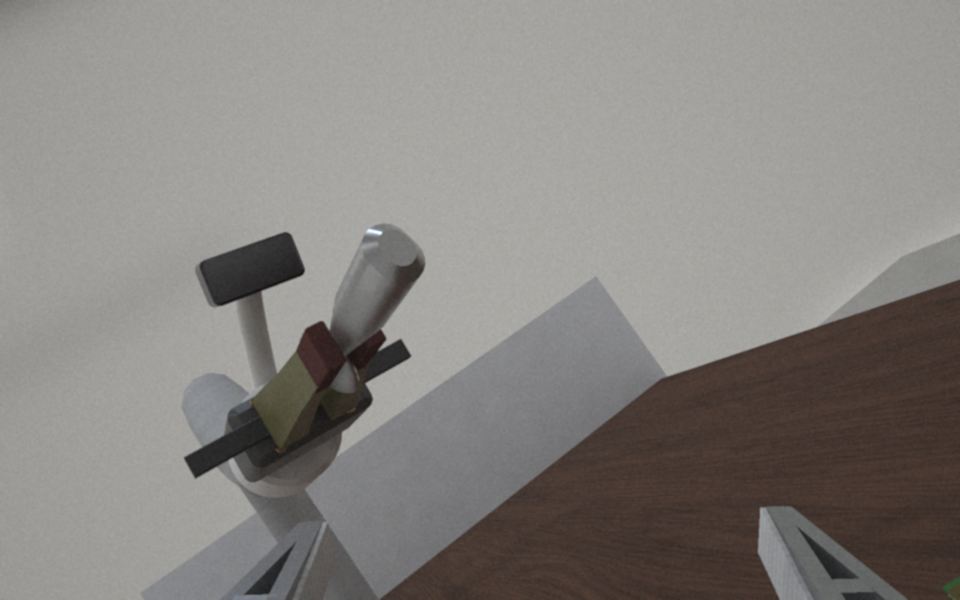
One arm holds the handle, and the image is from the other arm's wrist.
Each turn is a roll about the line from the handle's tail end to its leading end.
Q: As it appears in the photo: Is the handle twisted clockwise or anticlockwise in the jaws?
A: Anticlockwise
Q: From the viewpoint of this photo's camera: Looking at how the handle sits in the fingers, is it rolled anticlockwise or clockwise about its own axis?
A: Anticlockwise
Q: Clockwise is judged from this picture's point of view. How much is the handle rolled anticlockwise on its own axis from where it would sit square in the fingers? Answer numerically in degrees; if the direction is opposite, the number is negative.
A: 15
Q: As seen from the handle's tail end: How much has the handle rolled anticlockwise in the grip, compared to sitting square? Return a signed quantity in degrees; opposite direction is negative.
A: -15
